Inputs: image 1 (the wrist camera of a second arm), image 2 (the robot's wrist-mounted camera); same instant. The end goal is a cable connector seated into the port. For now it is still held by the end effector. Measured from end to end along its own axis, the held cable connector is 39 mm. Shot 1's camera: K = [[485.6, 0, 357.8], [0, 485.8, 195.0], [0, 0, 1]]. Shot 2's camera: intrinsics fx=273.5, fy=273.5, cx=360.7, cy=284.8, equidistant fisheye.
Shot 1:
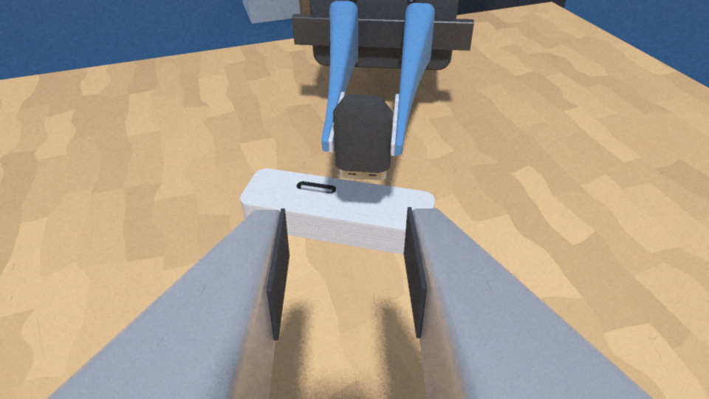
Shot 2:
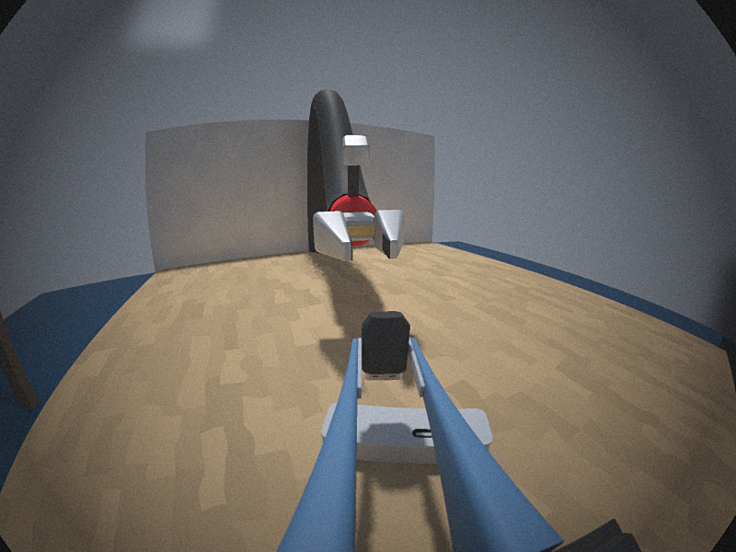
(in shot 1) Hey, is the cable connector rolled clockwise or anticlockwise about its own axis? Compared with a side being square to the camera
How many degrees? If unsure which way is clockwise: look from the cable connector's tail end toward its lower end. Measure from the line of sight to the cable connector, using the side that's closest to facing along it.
6 degrees clockwise
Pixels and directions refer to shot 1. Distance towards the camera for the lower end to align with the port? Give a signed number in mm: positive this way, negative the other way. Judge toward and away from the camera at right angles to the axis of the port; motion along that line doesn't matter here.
-25
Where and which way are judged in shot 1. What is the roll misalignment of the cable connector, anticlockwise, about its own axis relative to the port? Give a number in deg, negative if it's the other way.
8
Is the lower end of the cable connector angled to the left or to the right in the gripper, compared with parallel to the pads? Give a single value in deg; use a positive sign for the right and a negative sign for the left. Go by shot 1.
0
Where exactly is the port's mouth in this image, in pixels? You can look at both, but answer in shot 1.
(316, 187)
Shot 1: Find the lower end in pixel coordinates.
(363, 175)
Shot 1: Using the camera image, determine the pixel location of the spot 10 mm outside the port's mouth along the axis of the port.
(315, 172)
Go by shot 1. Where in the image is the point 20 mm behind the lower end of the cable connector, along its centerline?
(362, 138)
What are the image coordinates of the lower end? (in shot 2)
(383, 377)
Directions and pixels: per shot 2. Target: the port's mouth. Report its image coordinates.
(431, 433)
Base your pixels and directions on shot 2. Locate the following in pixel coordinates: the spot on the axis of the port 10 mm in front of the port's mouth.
(434, 421)
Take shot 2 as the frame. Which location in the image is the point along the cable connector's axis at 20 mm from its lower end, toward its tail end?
(385, 346)
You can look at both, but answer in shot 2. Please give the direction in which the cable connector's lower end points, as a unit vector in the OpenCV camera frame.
[0.00, 0.95, 0.32]
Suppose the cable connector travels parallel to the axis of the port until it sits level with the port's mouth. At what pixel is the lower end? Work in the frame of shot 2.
(381, 410)
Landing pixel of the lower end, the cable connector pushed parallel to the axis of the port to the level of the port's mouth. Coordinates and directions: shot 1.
(363, 218)
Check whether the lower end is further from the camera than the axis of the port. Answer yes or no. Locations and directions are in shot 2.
yes
